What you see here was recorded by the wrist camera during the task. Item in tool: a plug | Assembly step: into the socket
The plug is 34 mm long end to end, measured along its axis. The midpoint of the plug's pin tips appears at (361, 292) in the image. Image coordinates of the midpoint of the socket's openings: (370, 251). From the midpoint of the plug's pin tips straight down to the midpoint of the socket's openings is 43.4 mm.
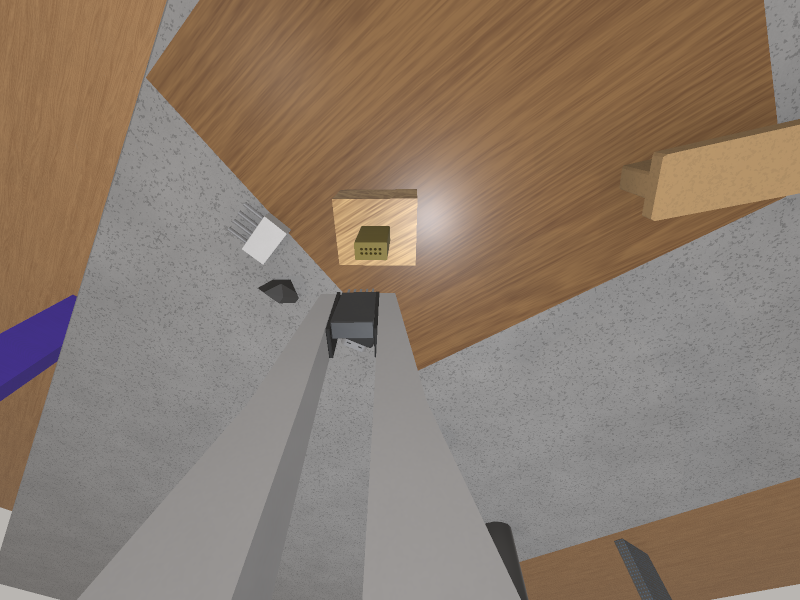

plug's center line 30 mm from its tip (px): (353, 324)
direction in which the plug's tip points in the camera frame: [0.00, -0.36, 0.93]
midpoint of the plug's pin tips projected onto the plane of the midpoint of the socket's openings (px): (372, 252)
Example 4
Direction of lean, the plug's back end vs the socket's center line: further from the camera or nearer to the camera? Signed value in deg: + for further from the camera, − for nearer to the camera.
-11
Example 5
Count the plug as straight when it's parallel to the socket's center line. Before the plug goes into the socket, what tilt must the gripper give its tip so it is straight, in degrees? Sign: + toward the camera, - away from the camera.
+11°
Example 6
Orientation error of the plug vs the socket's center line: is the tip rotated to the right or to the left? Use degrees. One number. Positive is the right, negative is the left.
-1
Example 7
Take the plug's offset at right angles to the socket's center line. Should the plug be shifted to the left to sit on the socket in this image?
Yes
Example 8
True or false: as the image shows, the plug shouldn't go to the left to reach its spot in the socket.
False
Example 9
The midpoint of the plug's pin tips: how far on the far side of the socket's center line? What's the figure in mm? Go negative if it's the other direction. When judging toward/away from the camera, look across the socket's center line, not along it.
0
